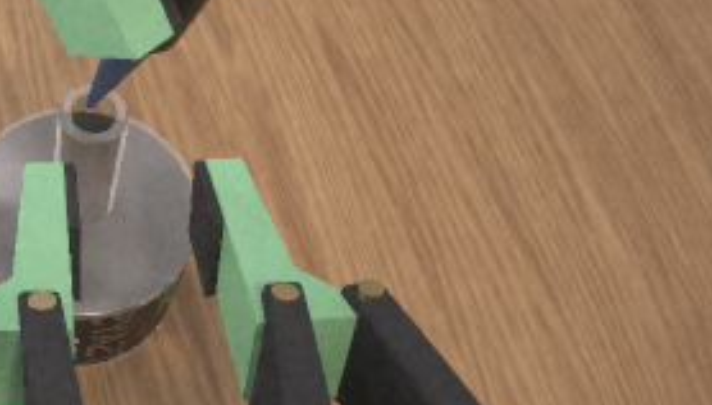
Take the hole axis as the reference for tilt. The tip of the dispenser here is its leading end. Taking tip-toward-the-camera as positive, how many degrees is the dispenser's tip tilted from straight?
-10 degrees

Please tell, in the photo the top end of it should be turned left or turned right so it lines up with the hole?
left

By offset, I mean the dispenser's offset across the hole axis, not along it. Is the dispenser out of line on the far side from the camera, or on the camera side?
On the camera side, 1 mm.

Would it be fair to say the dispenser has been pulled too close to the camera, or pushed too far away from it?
pulled

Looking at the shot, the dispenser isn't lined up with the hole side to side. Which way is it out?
Left

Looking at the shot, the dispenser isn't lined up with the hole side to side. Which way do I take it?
Right
